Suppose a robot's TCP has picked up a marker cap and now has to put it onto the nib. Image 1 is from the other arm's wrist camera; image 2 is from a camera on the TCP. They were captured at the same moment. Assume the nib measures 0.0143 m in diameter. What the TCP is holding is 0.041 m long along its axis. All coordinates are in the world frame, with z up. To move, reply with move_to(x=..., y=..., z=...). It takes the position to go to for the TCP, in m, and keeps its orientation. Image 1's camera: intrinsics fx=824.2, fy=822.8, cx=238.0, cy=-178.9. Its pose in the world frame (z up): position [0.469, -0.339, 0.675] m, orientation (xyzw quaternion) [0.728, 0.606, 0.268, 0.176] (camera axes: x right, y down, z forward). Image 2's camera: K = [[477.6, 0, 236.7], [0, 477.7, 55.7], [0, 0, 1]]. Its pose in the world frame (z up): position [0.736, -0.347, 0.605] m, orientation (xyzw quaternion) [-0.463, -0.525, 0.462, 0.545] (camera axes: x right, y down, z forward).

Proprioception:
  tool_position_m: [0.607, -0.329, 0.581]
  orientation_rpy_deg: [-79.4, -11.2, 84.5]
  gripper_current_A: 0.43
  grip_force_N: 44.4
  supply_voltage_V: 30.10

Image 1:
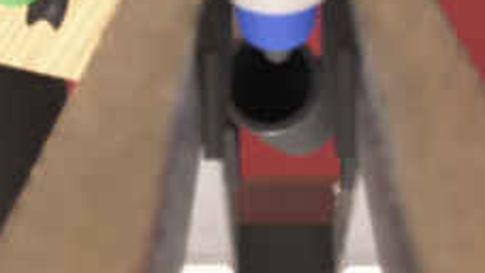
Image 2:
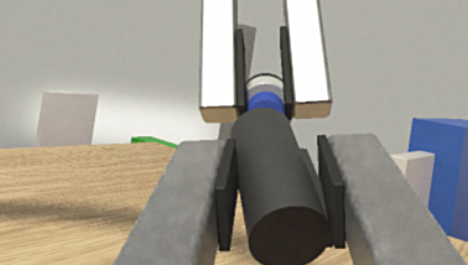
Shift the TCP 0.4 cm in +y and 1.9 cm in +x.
move_to(x=0.626, y=-0.325, z=0.581)
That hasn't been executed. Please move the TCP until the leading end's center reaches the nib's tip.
move_to(x=0.597, y=-0.327, z=0.583)
